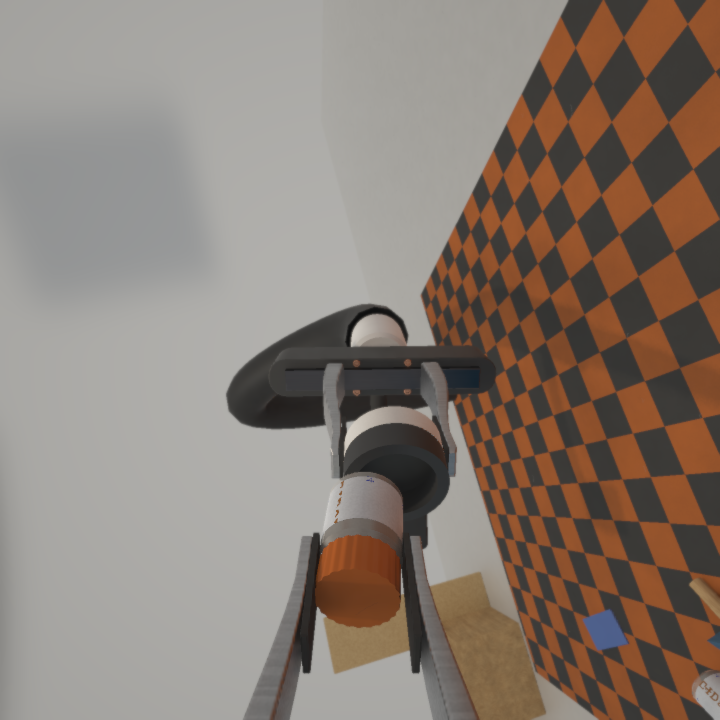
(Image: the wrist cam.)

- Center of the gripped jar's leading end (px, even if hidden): (366, 496)
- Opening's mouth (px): (396, 485)
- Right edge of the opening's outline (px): (437, 483)
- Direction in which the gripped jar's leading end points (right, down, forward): [0.08, -0.44, 0.90]
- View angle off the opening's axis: 45.9°
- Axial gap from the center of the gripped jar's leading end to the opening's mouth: 10.5 mm
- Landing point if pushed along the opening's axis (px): (366, 476)
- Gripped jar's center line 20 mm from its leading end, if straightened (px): (367, 543)
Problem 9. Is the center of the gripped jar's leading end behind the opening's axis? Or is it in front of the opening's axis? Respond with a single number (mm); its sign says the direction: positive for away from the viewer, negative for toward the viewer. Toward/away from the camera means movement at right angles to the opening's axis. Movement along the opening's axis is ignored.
-5.7
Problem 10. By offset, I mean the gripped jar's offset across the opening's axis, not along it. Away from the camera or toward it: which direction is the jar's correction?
Away from the camera.
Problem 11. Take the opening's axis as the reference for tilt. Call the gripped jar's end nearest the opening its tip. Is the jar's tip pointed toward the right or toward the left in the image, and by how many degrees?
Toward the right, 4.1°
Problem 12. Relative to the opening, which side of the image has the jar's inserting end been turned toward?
Right
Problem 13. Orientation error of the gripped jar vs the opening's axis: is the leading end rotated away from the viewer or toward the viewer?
Away
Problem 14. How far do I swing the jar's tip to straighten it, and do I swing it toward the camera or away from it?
4.7°, toward the camera
